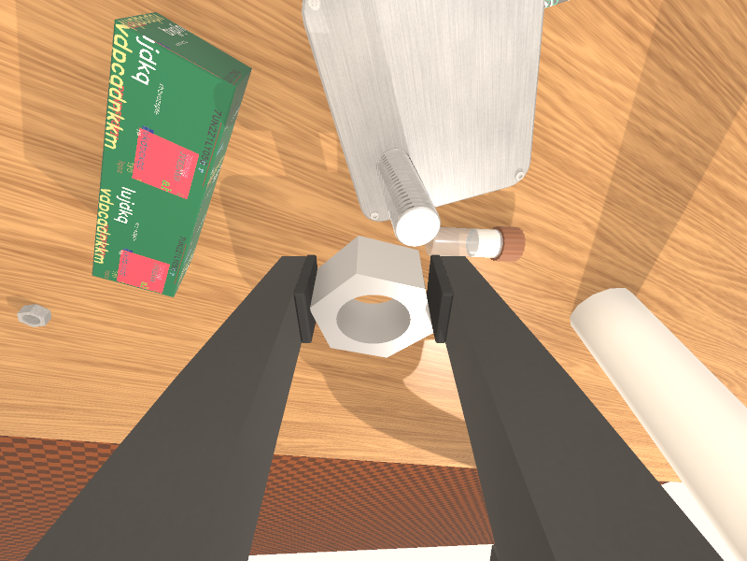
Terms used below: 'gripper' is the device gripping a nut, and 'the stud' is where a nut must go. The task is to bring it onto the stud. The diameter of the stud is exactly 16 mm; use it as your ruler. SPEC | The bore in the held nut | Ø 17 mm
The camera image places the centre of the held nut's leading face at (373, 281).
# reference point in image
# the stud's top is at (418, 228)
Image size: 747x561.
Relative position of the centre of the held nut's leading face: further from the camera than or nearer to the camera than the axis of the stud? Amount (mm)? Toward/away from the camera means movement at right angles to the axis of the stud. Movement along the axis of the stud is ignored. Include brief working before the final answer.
Leading end at (373, 281), stud at (418, 228)
Gap along the axis ≈ 26.5 mm
Pushed straight on, it lands at (364, 225)
Its miss has a component of 18.1 px nearer to the camera
Scale that way ≈ 2.58 px/mm
Offset = 18.1 / 2.58 = 7.0 mm
Answer: 7.0 mm nearer
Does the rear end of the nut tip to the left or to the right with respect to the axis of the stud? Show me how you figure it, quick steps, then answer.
Leading end at (373, 281)
10 mm back along its center line: (373, 309)
If it were straight, that would be at (378, 309)
The difference has a component of 4.6 px to the left
At about 4.19 px/mm, that's 4.6 / 4.19 = 1.1 mm
Its rear end leans asin(1.1 / 10) = 6° that way, so its leading end points to the right
Answer: Left
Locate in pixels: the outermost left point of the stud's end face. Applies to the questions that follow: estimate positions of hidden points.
(396, 234)
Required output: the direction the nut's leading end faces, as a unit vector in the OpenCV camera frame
[0.00, -0.67, 0.74]
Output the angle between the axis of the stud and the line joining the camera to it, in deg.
36
